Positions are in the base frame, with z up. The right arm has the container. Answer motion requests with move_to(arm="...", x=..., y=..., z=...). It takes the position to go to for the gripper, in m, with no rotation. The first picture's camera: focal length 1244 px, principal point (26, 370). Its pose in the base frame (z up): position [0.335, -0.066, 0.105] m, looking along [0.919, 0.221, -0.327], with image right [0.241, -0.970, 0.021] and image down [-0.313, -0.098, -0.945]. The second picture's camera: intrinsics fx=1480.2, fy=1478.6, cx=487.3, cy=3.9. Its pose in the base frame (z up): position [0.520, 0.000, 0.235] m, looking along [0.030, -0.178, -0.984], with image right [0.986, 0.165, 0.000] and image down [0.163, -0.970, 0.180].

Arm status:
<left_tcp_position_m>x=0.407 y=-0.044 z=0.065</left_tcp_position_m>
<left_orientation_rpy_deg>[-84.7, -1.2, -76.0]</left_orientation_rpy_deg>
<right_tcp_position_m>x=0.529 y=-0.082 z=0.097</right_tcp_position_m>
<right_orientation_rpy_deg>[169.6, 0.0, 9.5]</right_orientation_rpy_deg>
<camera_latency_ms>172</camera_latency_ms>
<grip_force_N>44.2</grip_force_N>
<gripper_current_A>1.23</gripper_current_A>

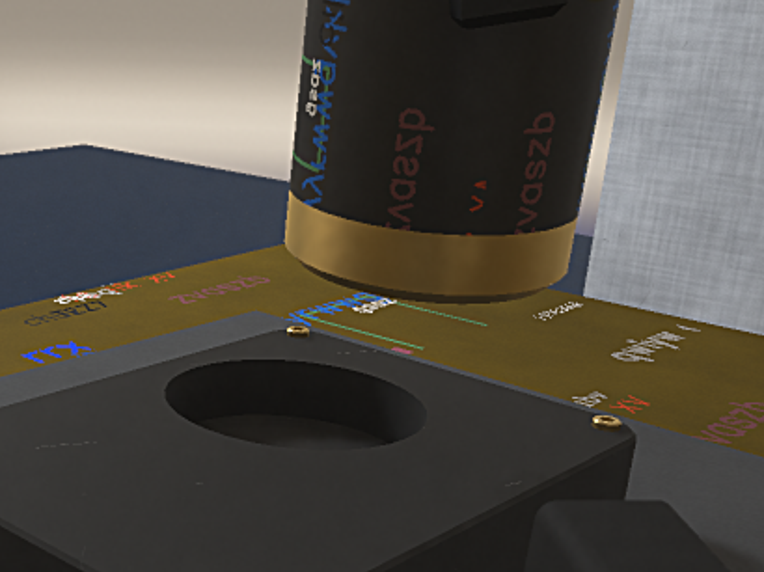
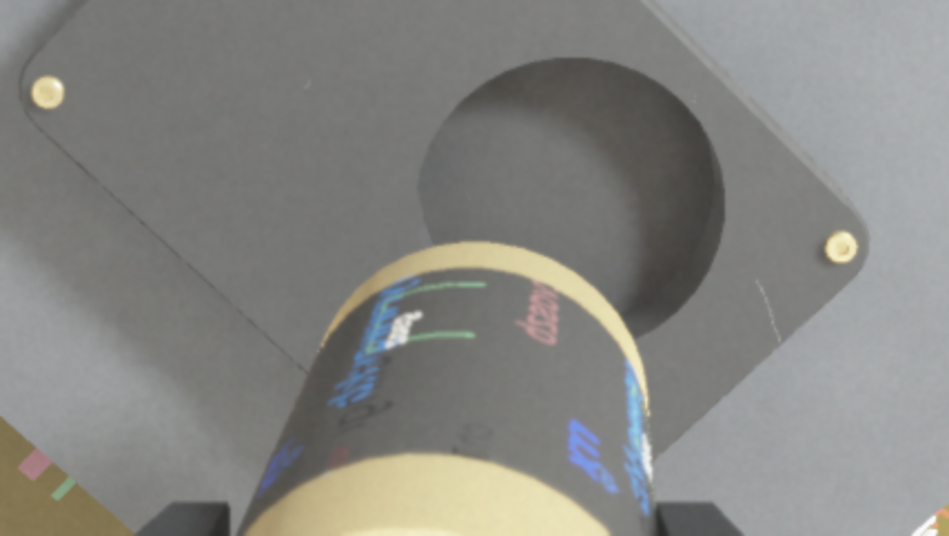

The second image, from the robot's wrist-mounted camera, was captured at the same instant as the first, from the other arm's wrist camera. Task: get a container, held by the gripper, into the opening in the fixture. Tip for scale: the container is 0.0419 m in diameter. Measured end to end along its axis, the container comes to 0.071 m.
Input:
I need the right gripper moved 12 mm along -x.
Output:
move_to(arm="right", x=0.517, y=-0.082, z=0.097)
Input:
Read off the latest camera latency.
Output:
172 ms
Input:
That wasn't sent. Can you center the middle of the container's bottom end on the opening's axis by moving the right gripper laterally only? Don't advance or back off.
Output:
move_to(arm="right", x=0.539, y=-0.065, z=0.097)
